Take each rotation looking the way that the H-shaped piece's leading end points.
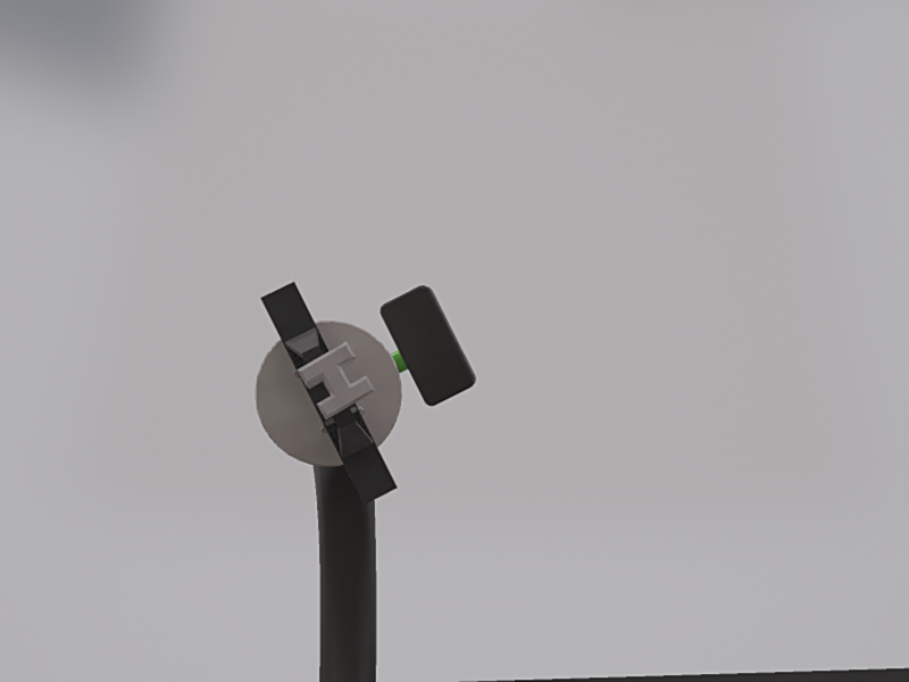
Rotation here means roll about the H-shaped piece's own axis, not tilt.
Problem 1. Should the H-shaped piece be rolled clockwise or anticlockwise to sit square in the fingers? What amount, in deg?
anticlockwise, 4°
